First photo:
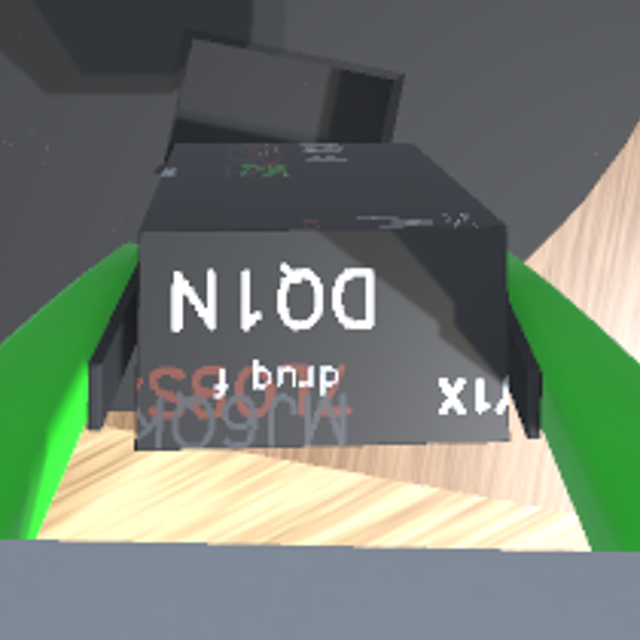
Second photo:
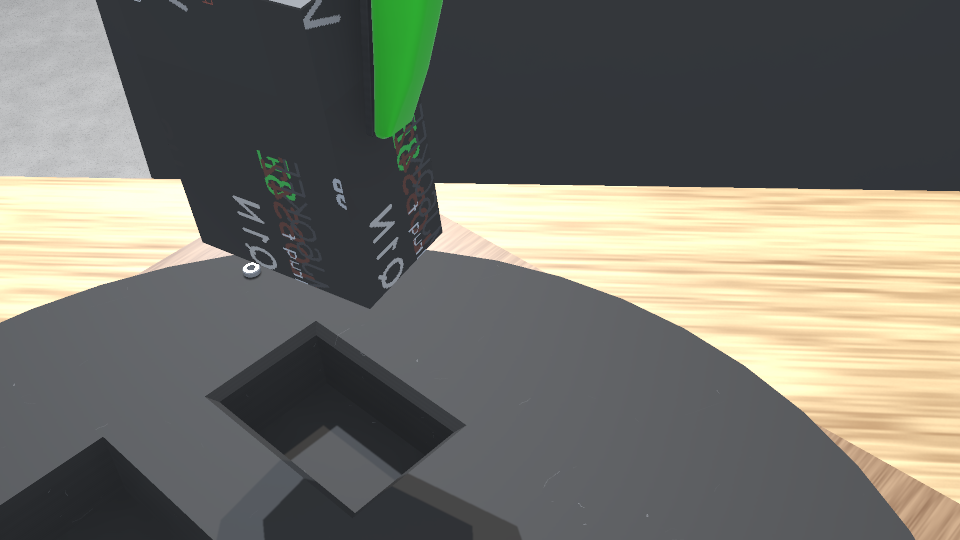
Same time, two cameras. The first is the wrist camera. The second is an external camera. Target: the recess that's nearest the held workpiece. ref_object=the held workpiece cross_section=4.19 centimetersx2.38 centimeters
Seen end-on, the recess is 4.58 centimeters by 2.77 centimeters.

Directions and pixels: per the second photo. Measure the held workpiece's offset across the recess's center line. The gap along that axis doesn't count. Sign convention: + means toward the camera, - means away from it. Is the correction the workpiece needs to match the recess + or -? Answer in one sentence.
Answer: The correction is +.

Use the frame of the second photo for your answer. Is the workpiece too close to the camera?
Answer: No.

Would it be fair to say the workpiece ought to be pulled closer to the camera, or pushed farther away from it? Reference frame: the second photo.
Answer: pulled

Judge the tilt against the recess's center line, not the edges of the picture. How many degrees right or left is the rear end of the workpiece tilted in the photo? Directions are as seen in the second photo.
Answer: 2.2° left.

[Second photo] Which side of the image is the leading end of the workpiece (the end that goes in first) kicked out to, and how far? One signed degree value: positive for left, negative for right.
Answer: -2.2°

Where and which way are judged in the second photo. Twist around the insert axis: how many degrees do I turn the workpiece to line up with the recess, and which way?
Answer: 11.4°, clockwise

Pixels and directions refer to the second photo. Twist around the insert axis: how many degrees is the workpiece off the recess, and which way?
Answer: 11.4°, counterclockwise

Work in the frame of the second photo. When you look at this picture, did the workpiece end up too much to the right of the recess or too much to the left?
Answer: right
